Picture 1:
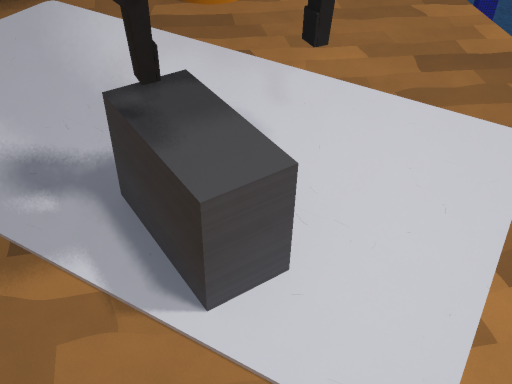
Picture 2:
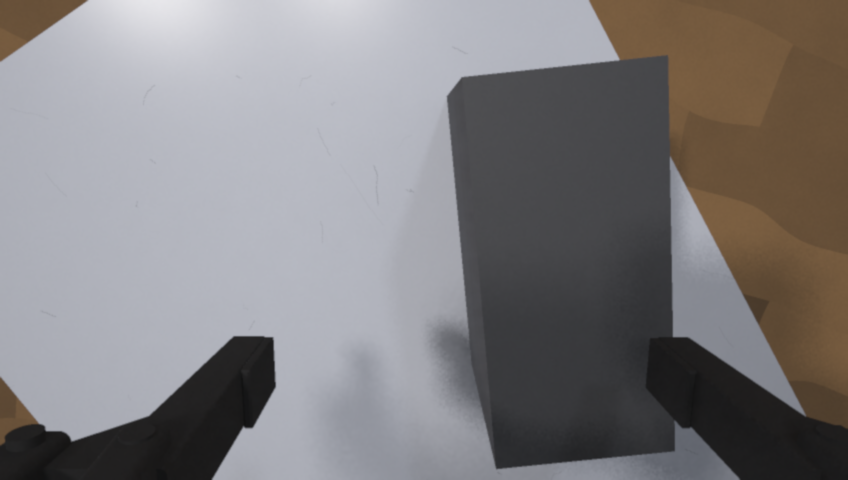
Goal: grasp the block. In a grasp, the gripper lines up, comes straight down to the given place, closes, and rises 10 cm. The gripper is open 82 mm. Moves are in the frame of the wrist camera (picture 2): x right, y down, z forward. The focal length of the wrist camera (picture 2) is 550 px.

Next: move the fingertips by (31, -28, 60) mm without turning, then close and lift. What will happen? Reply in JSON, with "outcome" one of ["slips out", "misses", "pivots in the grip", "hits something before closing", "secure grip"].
{"outcome": "secure grip"}

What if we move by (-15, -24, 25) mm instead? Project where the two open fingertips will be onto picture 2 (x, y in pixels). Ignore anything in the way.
(242, 250) and (551, 251)

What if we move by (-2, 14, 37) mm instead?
(304, 380) and (589, 381)
